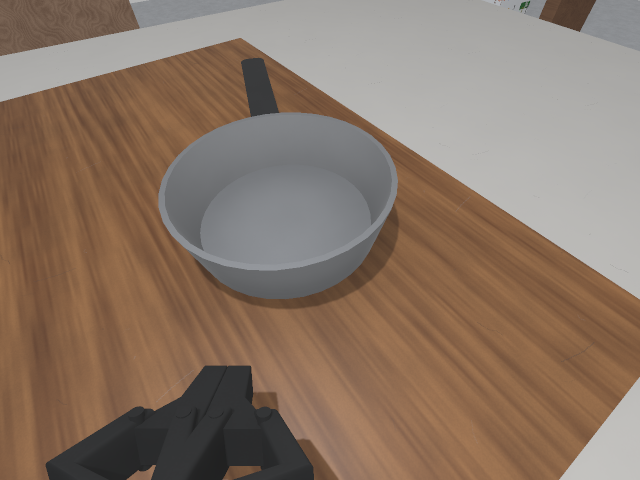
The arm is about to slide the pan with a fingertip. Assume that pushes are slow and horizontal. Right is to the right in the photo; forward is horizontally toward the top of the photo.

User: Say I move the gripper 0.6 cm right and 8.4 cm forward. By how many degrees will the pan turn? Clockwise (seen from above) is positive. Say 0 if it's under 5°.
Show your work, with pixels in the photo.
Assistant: The push goes from (229, 380) to (265, 225).
In the photo, it goes mostly up.
The center of mass is at (282, 197). Projected to the push's height, it's at (278, 175).
The push's line passes through the center of mass.
Pushing up, through the center of mass, slides it with almost no turn.
Answer: 0

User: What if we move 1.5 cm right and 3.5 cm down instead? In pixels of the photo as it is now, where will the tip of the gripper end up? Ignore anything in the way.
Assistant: (277, 401)

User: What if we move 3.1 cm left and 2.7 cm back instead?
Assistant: (128, 461)

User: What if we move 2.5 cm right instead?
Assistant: (290, 379)

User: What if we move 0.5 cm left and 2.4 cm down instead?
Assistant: (230, 396)

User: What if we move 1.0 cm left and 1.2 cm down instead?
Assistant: (212, 388)

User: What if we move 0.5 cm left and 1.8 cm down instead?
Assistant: (228, 392)

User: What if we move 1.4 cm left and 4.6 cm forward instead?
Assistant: (218, 283)
